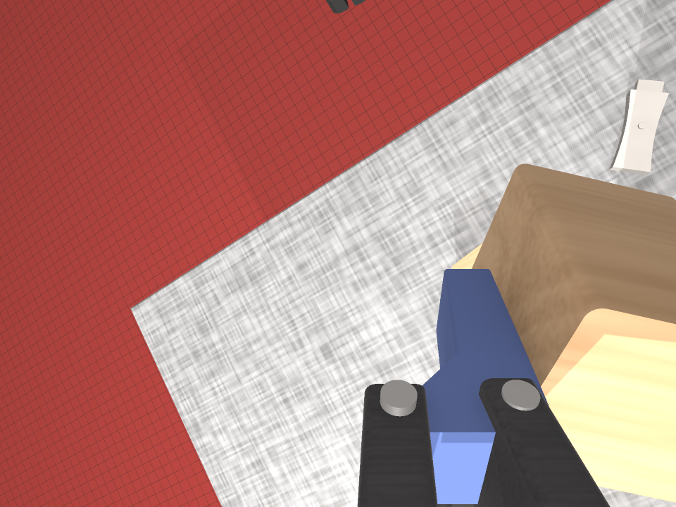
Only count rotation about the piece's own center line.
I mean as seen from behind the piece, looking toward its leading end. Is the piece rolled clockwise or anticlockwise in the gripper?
Clockwise
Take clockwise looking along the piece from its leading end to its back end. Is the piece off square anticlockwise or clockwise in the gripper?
Anticlockwise
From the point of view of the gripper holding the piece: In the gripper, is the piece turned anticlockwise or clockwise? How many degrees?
Clockwise, 11.5°
